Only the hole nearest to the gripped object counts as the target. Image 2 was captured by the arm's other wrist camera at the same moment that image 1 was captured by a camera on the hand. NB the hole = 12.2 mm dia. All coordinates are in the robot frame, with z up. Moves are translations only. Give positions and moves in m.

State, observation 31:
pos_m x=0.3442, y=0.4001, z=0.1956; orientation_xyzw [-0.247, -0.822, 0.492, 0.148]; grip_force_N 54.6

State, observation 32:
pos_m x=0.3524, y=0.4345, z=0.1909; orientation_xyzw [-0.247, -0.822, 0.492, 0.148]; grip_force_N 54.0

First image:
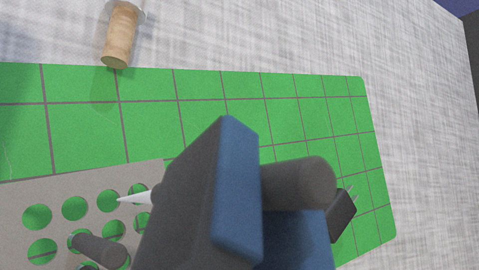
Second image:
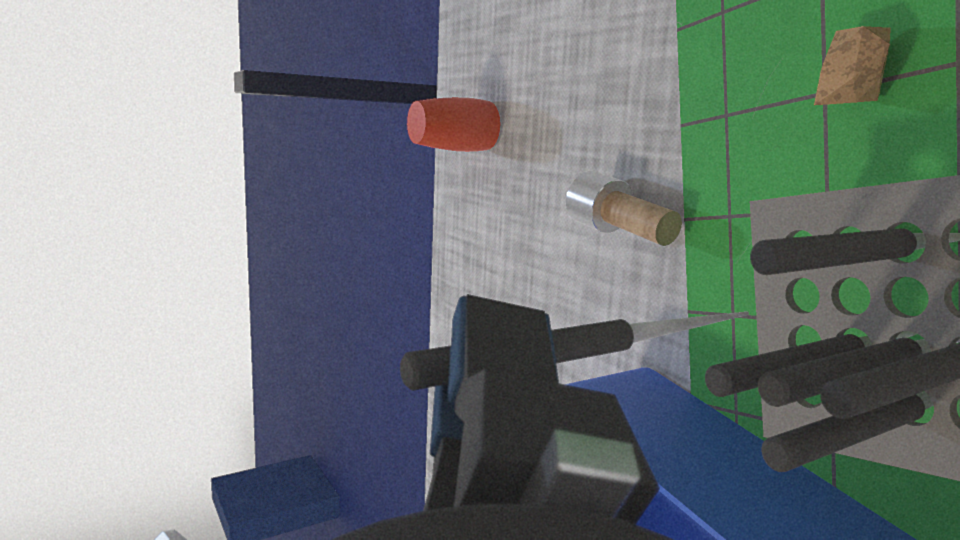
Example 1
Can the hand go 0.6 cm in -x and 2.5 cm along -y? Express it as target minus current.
x=-0.0060, y=-0.0250, z=0.0000
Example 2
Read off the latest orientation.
[-0.247, -0.822, 0.492, 0.148]
